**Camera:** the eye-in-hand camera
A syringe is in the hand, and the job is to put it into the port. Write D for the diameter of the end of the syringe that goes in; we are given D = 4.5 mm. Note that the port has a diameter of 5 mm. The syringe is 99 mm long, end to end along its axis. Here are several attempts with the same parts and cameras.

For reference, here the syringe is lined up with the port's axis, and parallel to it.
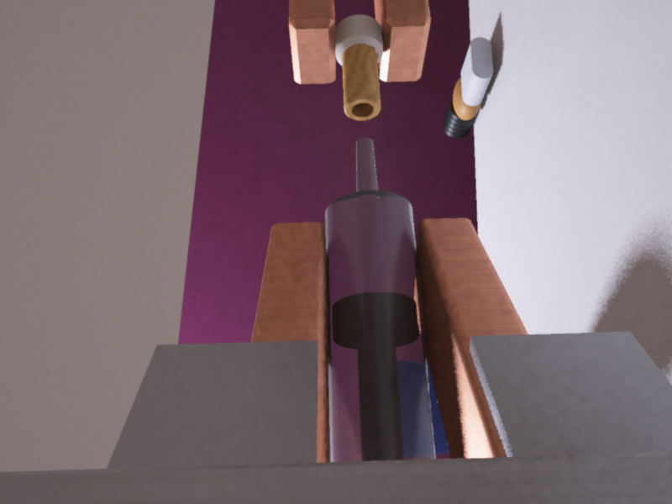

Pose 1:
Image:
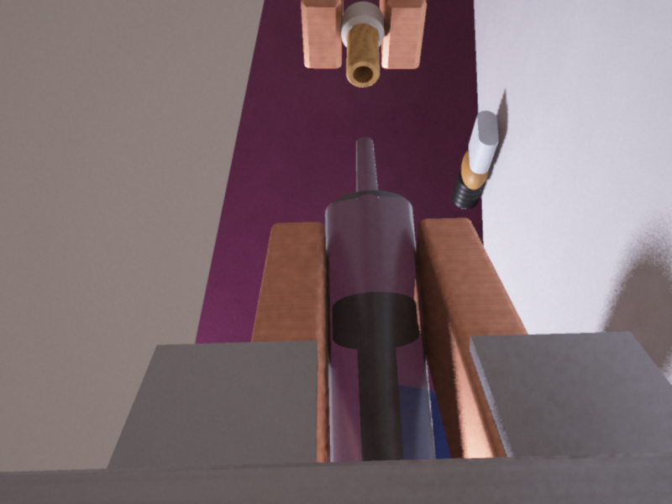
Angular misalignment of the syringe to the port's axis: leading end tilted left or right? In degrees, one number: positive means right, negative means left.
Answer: -2
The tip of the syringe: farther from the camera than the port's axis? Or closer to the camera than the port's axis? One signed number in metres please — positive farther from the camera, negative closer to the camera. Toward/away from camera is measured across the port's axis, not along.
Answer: -0.0019
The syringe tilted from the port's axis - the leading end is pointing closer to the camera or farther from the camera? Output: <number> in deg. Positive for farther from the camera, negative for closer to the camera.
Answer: -11
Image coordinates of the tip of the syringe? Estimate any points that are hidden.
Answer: (364, 142)
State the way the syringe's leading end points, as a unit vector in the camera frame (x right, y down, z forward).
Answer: [-0.03, -0.90, 0.43]
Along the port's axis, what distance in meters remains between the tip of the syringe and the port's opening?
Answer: 0.0258 m

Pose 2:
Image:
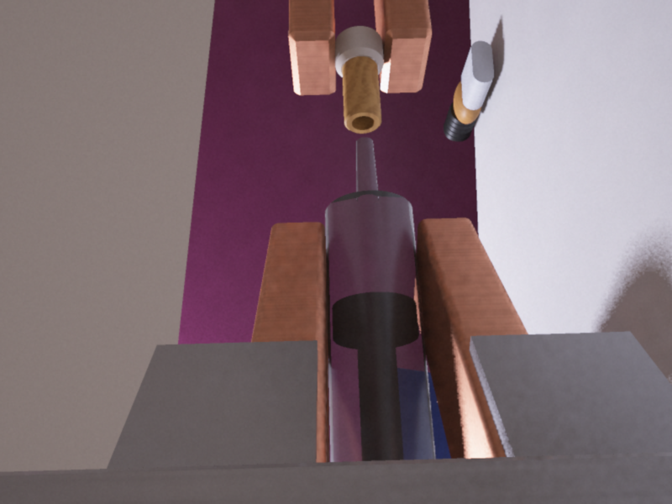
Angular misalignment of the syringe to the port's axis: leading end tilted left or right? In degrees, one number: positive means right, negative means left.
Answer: 0
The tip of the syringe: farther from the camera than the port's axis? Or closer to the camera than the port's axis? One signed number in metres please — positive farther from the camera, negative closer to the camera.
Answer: 0.0000
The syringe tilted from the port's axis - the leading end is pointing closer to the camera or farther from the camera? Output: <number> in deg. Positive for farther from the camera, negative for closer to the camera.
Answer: 0
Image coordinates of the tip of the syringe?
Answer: (364, 142)
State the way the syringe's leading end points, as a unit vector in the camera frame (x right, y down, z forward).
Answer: [-0.03, -0.90, 0.43]
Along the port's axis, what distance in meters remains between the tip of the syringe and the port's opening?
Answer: 0.0050 m

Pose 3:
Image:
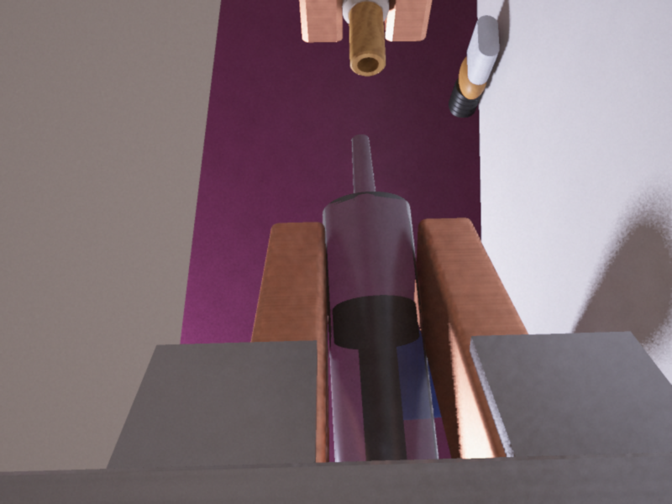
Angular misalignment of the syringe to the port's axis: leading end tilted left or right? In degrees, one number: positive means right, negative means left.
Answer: -2
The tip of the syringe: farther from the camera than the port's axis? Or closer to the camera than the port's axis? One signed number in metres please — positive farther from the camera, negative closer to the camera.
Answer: -0.0008
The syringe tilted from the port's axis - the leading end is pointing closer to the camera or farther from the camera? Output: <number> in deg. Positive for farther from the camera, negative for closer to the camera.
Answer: -2
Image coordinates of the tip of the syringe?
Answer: (360, 139)
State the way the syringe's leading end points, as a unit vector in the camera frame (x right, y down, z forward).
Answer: [-0.05, -0.92, 0.38]
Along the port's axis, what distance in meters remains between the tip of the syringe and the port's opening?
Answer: 0.0208 m

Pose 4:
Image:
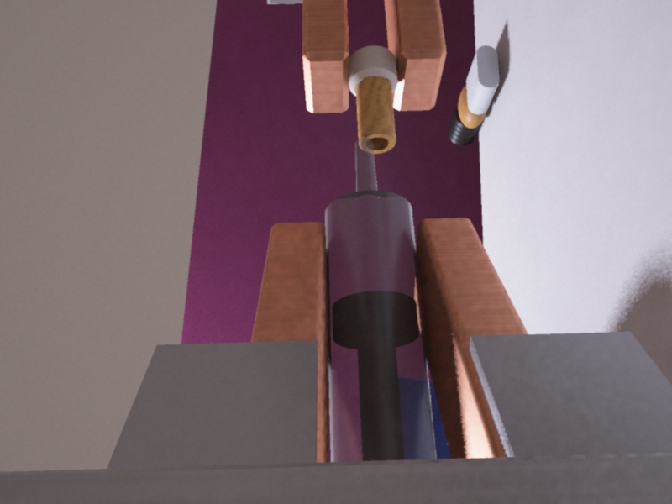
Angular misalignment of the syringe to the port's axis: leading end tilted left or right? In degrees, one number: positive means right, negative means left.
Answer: 0
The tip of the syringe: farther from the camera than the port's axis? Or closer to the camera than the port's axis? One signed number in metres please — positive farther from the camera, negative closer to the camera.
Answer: -0.0018
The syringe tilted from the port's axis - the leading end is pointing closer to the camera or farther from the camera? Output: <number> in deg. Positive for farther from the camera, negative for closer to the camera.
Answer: +1
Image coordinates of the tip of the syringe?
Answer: (363, 143)
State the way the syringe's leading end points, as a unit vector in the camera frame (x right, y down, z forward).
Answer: [-0.03, -0.90, 0.44]
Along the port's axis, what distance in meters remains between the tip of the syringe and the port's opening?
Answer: 0.0008 m

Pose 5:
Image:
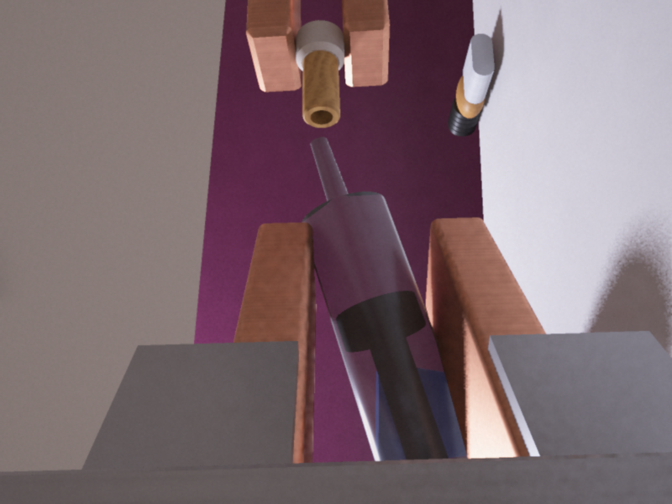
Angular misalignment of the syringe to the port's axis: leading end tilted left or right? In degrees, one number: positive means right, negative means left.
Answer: -16
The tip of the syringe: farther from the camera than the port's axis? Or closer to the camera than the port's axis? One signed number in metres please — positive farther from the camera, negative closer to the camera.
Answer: -0.0014
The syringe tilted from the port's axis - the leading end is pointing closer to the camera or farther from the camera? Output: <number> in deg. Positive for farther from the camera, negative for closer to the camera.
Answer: -5
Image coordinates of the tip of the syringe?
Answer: (318, 142)
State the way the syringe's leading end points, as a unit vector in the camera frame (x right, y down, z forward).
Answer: [-0.30, -0.90, 0.33]
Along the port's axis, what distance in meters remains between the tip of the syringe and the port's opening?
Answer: 0.0075 m
